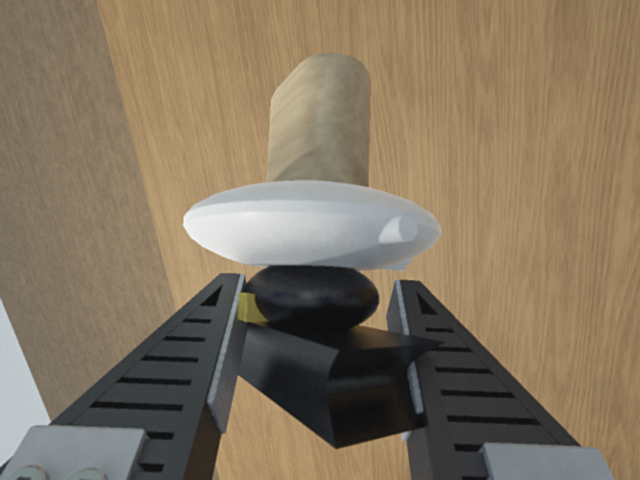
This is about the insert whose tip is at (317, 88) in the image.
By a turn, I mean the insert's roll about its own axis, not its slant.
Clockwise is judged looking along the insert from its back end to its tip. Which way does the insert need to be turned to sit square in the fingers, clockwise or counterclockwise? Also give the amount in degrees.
31° counterclockwise

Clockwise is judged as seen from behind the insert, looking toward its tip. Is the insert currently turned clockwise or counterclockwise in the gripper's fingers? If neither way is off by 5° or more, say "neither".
Clockwise

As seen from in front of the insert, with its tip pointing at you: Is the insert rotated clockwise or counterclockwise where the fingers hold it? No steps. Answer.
Counterclockwise

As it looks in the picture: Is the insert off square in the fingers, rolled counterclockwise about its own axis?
No
